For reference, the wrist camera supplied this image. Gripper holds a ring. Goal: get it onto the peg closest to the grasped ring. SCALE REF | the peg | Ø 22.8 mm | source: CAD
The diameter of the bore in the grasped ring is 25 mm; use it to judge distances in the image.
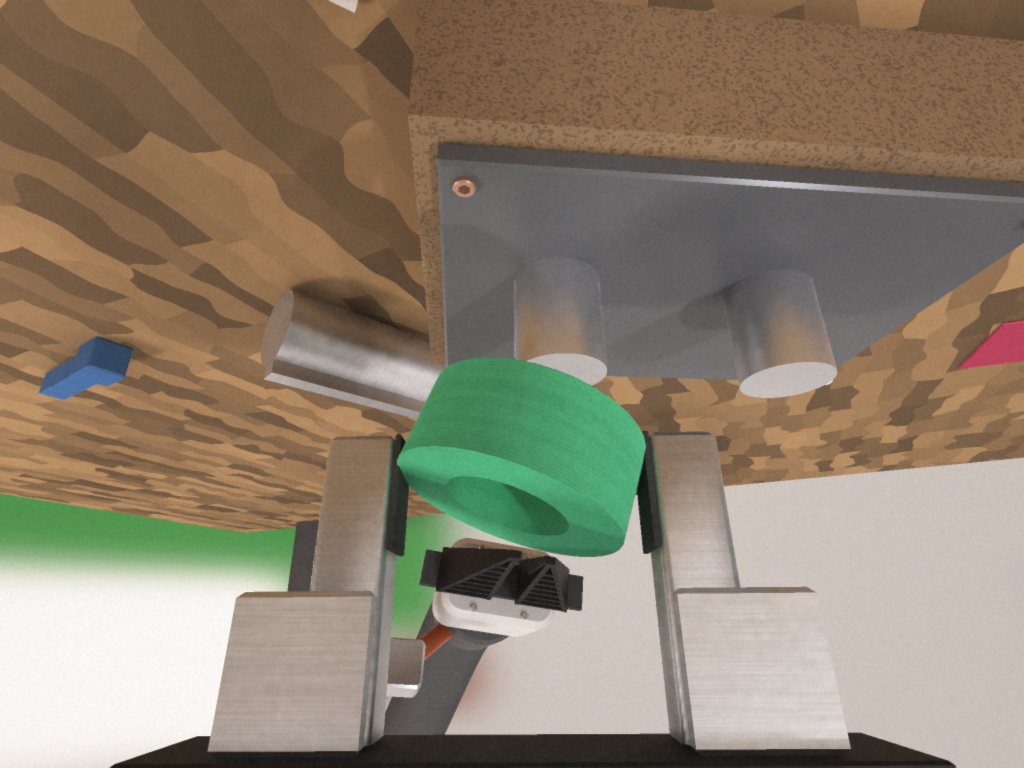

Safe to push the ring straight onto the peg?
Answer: Not yet. Swing the ring's back end 18.7° right and 9.6° away from the camera, pivoting on its leading end. Shift the ring 6 mm right and 15 mm away from the camera. Then slide it straight on.
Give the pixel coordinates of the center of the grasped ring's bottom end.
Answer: [536, 424]
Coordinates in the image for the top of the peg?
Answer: [560, 374]
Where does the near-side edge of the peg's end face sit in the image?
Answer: [561, 353]
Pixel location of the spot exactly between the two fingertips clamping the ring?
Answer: [521, 440]
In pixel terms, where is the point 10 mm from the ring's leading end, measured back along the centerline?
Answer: [521, 466]
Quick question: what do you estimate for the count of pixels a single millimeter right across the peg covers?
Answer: 4.0
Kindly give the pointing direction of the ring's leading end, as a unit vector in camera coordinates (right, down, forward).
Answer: [0.32, -0.80, 0.50]
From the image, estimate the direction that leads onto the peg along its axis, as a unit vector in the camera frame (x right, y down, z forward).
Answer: [-0.01, -0.92, 0.40]
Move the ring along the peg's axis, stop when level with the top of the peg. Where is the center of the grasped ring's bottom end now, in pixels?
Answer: [534, 347]
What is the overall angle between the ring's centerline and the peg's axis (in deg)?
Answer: 20.9
